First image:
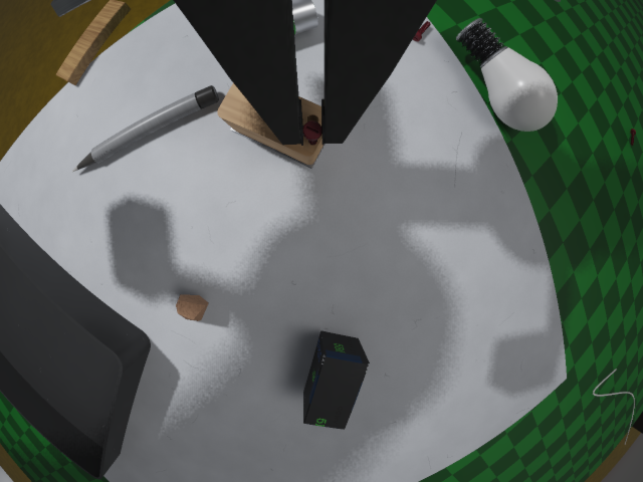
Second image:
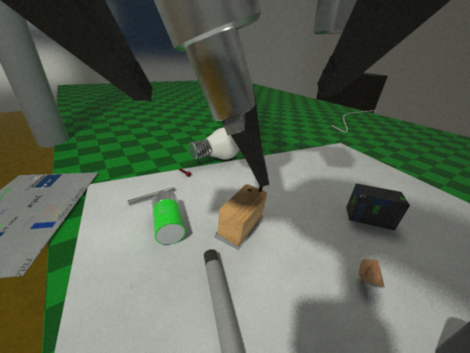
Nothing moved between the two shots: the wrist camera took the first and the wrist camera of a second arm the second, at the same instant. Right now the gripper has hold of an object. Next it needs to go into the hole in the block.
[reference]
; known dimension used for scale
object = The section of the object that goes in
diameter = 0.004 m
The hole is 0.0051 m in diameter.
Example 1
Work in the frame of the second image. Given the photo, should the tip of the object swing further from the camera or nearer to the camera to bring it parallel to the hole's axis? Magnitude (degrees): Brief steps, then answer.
If it were straight, the object would be seen about 54° from end-on
It's seen about 54° from end-on
Its rear end leans 54 - 54 = 0°
So: 0 deg
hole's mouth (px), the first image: (312, 120)
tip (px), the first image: (312, 141)
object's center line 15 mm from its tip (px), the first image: (312, 133)
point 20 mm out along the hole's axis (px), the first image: (312, 105)
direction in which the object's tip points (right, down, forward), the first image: [0.01, -0.14, 0.99]
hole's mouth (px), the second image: (249, 189)
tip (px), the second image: (260, 191)
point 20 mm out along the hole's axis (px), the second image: (253, 173)
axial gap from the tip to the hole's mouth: 0.2 mm
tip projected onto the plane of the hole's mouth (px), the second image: (260, 191)
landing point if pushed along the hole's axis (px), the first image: (312, 141)
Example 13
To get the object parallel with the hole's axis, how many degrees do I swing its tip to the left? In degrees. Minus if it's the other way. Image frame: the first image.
0
